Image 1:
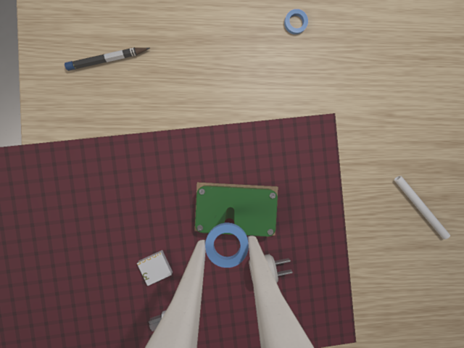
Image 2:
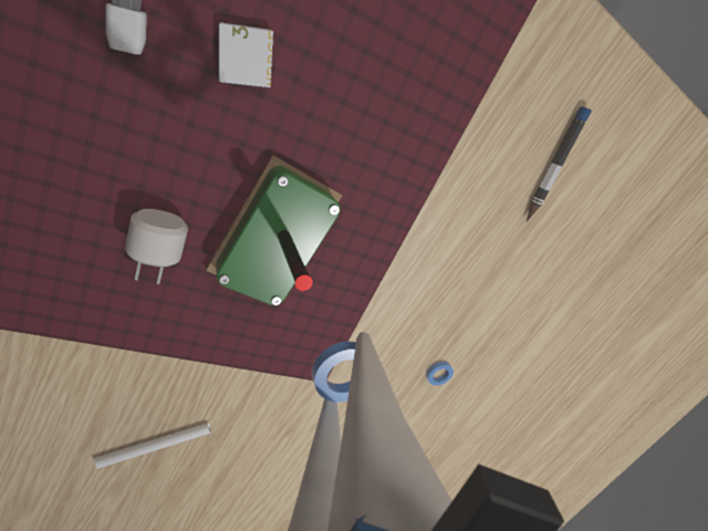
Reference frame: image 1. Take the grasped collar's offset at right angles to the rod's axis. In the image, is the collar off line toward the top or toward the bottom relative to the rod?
Toward the top
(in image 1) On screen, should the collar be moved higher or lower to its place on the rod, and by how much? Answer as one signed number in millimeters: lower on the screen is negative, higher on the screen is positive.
-2 mm
